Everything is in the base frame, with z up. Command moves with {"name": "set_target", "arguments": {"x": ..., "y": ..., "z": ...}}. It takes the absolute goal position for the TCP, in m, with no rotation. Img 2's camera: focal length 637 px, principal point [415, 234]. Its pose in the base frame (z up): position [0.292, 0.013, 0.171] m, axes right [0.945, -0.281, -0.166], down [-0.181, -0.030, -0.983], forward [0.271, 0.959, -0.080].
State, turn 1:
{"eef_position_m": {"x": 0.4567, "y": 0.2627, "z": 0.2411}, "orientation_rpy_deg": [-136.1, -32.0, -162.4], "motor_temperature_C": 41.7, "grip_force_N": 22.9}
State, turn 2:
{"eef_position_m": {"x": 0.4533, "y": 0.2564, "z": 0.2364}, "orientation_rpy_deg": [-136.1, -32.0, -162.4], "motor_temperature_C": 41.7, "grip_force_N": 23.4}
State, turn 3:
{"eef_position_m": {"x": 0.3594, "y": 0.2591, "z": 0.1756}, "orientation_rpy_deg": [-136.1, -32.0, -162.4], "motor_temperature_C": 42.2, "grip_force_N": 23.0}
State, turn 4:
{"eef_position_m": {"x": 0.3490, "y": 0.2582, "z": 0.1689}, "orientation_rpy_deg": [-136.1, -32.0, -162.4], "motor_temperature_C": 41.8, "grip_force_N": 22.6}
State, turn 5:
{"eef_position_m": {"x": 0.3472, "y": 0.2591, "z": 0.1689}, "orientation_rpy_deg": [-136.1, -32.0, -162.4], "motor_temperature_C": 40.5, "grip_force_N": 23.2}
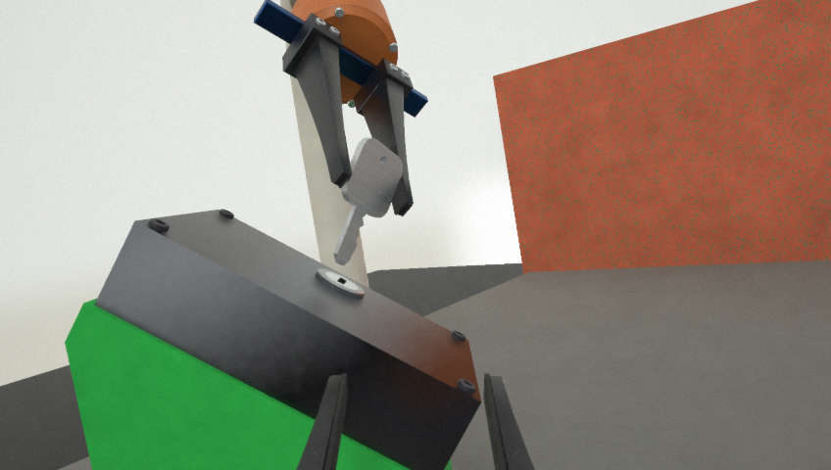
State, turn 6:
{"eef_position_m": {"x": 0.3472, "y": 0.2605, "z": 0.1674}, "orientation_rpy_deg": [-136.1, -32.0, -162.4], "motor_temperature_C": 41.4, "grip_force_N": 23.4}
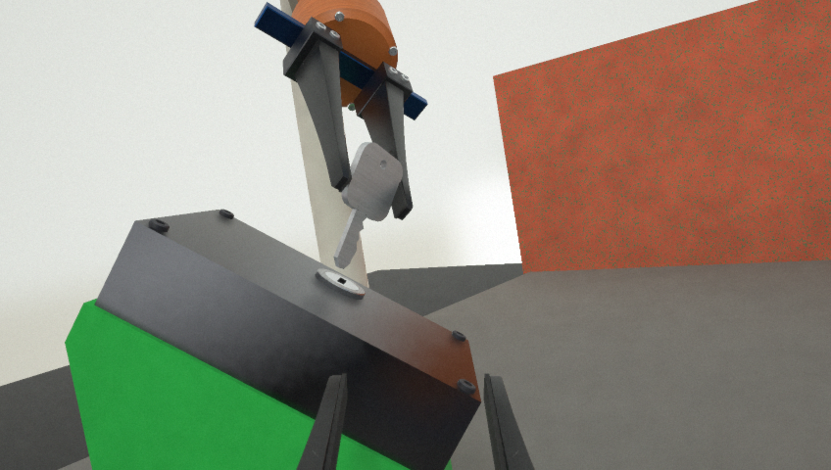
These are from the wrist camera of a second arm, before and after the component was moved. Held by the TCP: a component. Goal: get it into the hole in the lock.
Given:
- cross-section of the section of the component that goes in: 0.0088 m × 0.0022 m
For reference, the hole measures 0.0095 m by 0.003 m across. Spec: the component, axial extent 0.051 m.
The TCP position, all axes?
{"x": 0.3472, "y": 0.2605, "z": 0.1674}
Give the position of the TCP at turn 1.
{"x": 0.4567, "y": 0.2627, "z": 0.2411}
